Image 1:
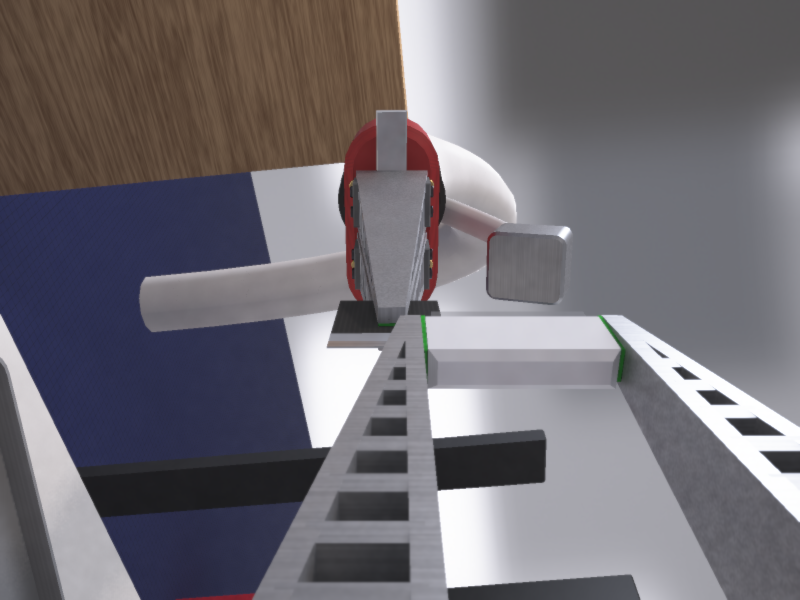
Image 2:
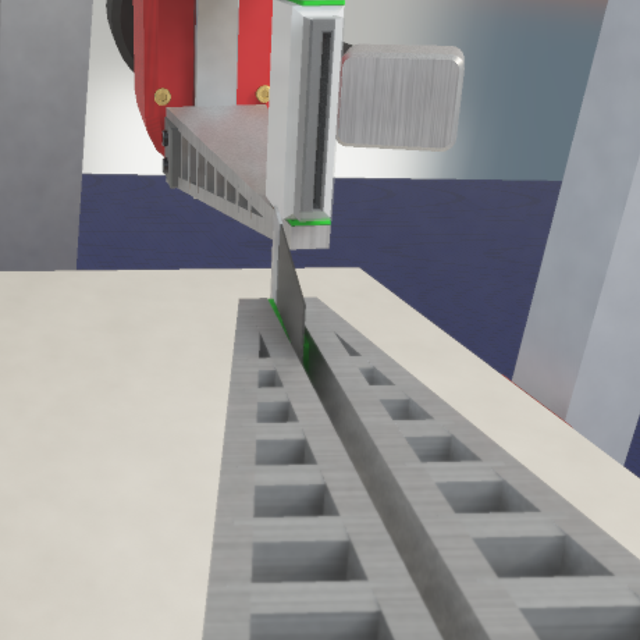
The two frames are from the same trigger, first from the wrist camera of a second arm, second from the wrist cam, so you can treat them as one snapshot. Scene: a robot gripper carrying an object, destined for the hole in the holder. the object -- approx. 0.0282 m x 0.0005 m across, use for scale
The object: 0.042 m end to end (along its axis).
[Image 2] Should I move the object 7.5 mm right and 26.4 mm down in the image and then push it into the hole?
No. That move goes the wrong way. Tilt the object's rear end 7° right, pivoting on its leading end. Move the object 7.5 mm right and 26.4 mm up in the image. Then push it straight in.
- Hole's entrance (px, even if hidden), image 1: (506, 322)
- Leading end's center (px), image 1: (387, 347)
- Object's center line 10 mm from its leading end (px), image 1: (388, 334)
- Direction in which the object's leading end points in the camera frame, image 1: [0.01, 0.25, -0.97]
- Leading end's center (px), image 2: (272, 285)
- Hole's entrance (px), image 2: (322, 124)
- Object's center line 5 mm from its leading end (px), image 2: (274, 296)
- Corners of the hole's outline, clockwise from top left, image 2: (323, 33), (331, 32), (320, 209), (313, 210)
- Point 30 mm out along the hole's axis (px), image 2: (378, 169)
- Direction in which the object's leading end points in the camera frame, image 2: [0.06, -0.38, 0.92]
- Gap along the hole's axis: 4.1 mm
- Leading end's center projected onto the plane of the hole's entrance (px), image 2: (267, 276)
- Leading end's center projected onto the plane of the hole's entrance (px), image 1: (387, 355)
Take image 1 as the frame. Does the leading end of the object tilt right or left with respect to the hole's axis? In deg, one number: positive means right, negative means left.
2
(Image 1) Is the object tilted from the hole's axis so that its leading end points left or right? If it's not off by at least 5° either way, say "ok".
ok
